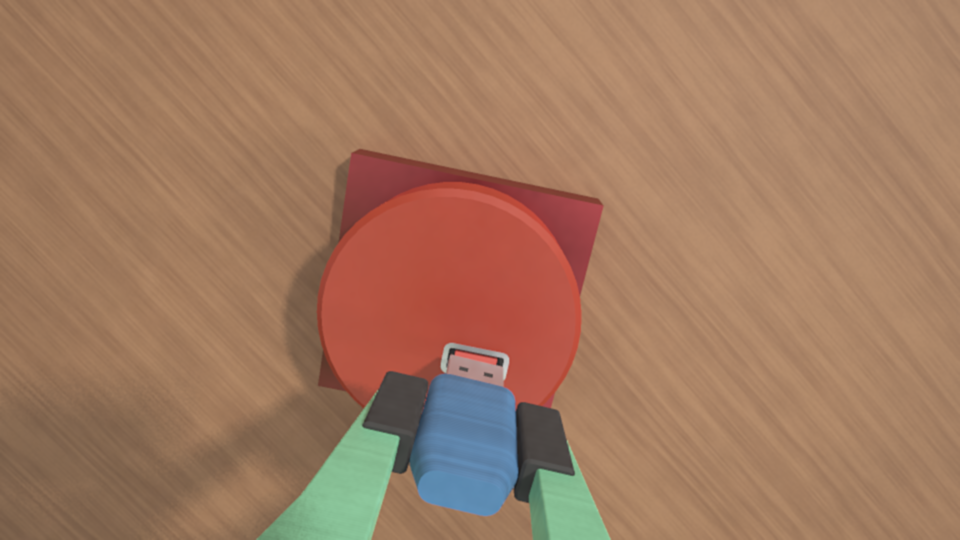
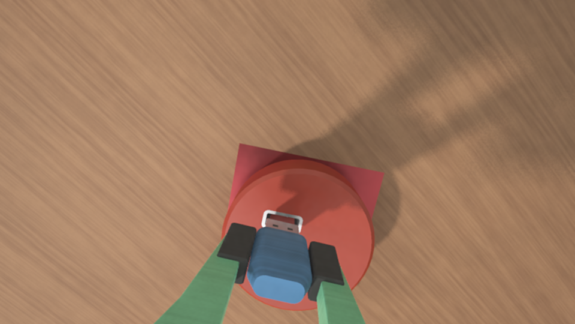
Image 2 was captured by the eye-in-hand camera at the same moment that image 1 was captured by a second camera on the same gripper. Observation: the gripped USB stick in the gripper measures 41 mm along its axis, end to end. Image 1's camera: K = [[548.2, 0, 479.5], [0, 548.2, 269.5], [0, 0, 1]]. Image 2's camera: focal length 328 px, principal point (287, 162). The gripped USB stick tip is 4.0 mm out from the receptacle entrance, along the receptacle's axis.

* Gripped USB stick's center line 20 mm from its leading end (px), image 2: (280, 251)
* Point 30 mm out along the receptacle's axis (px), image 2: (279, 262)
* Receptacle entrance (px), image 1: (474, 363)
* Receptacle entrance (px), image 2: (282, 222)
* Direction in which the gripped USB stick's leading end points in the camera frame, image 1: [0.04, -0.27, 0.96]
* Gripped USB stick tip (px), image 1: (474, 369)
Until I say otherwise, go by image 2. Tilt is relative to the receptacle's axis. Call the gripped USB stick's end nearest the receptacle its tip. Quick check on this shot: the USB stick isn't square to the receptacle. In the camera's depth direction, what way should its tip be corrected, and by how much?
Toward the camera, 2.1°
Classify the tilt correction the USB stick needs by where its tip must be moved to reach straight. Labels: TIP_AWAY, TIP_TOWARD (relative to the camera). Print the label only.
TIP_TOWARD
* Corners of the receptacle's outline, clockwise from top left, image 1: (449, 347), (504, 358), (499, 379), (445, 368)
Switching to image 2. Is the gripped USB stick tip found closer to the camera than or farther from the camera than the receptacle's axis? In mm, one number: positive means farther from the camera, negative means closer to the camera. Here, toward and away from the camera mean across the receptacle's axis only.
0.3
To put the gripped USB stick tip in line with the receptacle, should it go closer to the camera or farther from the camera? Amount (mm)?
0.3 mm closer
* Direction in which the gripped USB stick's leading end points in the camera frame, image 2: [0.00, -0.18, 0.98]
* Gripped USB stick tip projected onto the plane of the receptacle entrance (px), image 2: (281, 223)
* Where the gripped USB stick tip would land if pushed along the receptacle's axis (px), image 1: (475, 362)
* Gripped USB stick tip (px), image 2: (281, 227)
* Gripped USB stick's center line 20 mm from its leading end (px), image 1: (469, 417)
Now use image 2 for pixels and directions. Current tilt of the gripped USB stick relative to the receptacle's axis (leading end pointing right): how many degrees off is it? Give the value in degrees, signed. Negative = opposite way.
-0.8
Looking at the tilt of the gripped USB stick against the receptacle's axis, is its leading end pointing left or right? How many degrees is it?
0.8° left
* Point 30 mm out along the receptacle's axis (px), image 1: (468, 433)
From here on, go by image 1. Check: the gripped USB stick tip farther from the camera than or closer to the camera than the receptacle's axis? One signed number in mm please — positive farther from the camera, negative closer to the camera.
-0.3
